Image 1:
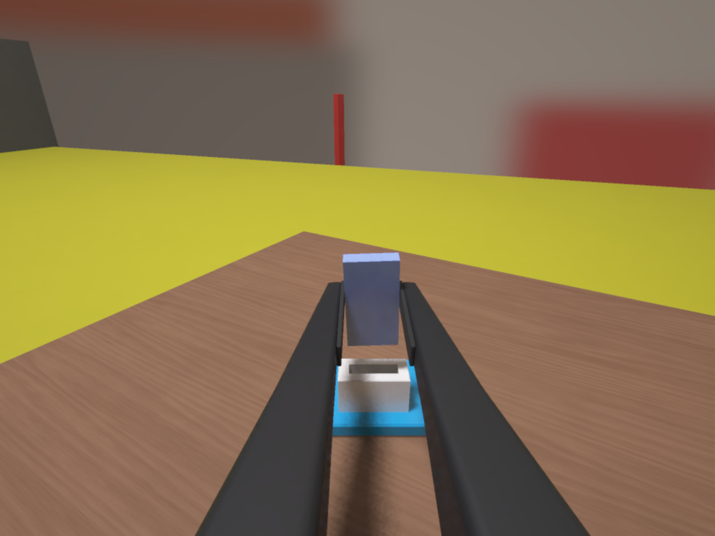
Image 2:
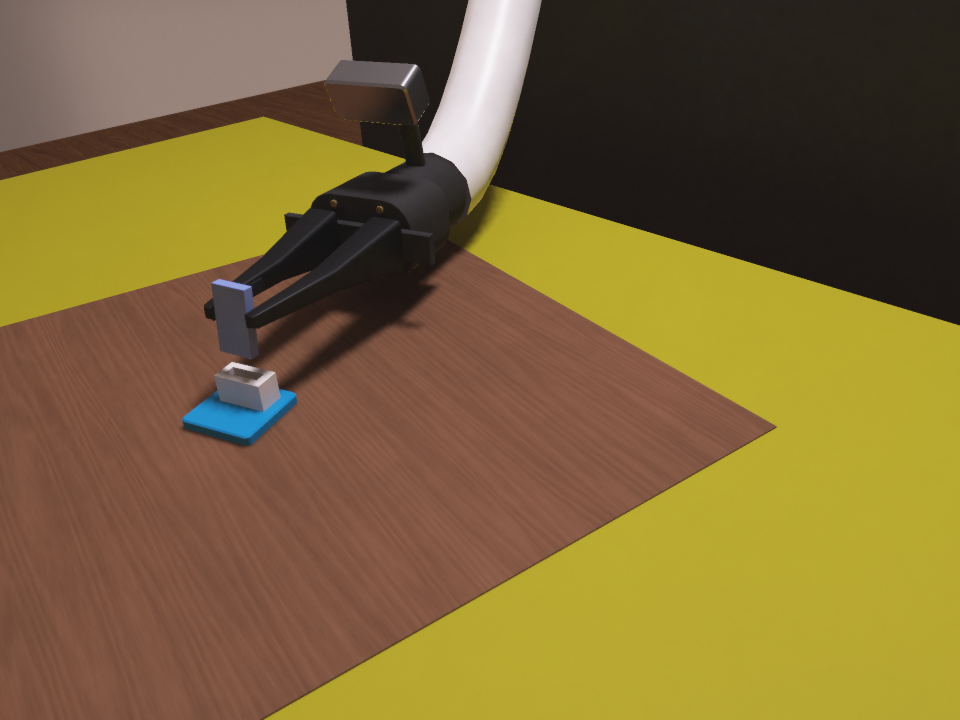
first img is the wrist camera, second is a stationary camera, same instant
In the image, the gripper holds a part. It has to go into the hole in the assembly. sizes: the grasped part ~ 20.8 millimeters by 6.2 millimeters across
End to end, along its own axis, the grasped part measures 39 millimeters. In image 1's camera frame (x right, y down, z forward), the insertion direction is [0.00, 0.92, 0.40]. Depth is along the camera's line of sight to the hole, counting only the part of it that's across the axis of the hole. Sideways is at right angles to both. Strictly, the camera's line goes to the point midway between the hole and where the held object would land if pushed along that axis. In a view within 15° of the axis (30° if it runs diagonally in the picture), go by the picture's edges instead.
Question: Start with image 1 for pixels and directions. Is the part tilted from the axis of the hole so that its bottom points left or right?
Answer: right
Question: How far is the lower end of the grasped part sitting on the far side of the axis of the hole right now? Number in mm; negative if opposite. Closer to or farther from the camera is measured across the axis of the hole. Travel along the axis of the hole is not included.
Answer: +1
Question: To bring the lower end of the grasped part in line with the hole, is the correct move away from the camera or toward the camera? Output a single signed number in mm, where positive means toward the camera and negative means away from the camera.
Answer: +1
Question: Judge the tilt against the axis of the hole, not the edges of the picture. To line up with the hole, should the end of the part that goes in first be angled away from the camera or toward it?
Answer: toward
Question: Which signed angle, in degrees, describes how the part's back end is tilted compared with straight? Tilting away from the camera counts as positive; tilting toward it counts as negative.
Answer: -6°
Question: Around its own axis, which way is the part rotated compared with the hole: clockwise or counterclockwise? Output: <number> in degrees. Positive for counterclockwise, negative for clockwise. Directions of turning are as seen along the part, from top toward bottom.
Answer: 0
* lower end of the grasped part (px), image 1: (372, 341)
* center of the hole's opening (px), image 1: (373, 368)
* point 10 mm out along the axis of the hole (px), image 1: (373, 349)
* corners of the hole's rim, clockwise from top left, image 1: (348, 364), (397, 364), (398, 373), (348, 373)
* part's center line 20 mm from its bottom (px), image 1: (371, 301)
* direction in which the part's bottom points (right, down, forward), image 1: [0.03, 0.87, 0.49]
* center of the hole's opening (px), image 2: (244, 373)
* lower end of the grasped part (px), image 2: (239, 353)
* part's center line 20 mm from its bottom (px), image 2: (235, 319)
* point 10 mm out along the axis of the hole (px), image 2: (241, 357)
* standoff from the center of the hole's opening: 14 mm
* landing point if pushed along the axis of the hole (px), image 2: (244, 374)
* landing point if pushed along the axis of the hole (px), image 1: (372, 367)
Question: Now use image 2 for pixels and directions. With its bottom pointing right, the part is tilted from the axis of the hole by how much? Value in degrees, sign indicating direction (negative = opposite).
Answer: -5
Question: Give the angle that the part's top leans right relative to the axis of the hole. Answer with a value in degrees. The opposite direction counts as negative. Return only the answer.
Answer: +5
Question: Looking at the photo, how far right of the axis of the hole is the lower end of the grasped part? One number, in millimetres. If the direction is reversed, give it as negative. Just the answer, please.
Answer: 0
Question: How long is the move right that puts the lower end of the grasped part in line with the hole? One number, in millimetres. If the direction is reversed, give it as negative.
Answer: 0
